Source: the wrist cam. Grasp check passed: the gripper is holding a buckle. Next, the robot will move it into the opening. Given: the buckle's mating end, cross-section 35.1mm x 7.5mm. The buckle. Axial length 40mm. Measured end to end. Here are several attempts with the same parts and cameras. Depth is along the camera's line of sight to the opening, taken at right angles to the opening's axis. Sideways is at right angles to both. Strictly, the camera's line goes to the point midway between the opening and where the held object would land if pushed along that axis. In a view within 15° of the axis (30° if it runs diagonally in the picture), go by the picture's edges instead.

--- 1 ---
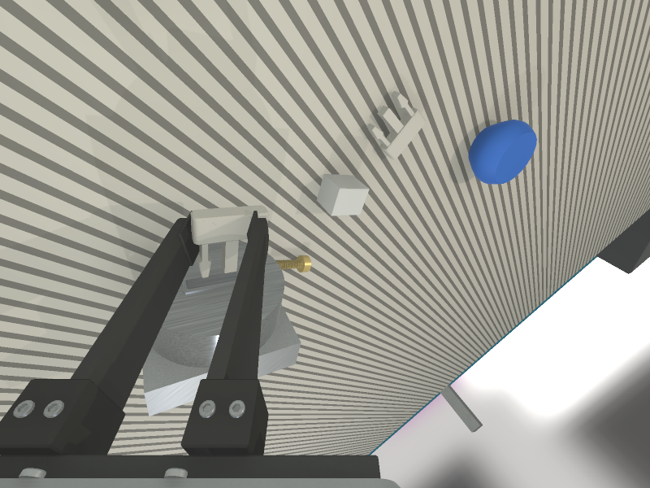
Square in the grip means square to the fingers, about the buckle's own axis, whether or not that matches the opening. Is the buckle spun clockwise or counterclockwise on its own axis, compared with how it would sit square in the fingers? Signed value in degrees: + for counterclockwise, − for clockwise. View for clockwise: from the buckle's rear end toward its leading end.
28.8
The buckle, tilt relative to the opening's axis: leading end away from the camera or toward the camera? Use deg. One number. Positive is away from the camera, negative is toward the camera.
0.0
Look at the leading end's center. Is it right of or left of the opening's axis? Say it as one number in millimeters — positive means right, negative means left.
6.1
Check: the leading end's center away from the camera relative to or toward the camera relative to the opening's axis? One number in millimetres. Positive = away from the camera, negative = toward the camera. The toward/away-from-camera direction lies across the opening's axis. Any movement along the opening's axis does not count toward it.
-2.1
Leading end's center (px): (229, 268)
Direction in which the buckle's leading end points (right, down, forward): [-0.20, 0.82, 0.54]

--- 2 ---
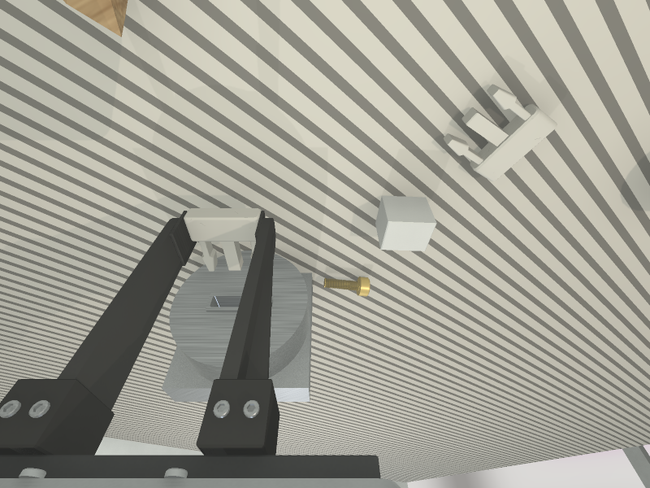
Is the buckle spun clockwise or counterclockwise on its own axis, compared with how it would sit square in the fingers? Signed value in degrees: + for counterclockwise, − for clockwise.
0.0
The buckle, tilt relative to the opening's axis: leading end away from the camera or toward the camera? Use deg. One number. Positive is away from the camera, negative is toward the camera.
-3.7
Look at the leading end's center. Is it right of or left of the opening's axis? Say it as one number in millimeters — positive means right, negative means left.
4.2
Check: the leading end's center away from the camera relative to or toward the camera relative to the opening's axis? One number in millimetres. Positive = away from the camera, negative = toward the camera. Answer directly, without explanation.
10.1
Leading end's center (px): (236, 266)
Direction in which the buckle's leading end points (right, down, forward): [0.00, 0.78, 0.63]

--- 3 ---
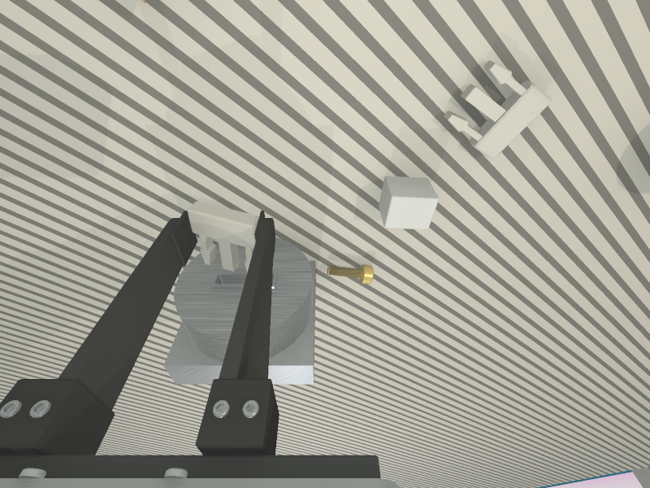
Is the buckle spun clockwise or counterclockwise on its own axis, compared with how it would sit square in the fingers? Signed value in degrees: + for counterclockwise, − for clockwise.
-15.8
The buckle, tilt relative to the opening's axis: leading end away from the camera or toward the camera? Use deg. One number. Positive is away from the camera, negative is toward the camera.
2.1
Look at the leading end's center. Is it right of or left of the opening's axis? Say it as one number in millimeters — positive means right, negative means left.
-5.8
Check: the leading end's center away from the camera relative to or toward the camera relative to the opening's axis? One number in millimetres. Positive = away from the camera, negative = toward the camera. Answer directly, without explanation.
2.8
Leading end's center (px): (231, 266)
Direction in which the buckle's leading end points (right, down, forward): [-0.09, 0.77, 0.63]

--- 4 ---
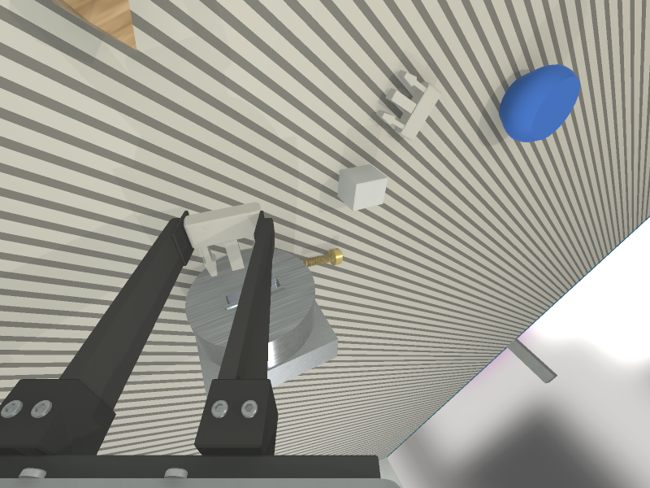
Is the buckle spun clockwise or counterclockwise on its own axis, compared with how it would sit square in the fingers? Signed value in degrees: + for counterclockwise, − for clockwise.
19.1
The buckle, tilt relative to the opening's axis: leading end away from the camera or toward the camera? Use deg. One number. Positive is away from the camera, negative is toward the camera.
1.0
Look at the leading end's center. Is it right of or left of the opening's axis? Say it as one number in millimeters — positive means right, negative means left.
-5.8
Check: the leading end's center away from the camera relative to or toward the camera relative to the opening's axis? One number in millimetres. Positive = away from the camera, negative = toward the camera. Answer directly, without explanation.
0.0
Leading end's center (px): (237, 265)
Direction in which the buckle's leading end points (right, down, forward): [0.02, 0.76, 0.65]
